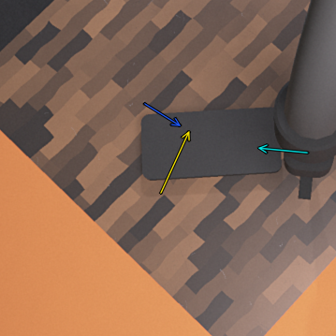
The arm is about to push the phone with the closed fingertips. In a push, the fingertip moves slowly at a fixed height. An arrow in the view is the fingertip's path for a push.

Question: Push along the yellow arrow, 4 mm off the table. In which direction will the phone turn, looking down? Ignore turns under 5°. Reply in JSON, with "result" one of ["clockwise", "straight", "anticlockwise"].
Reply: {"result": "clockwise"}
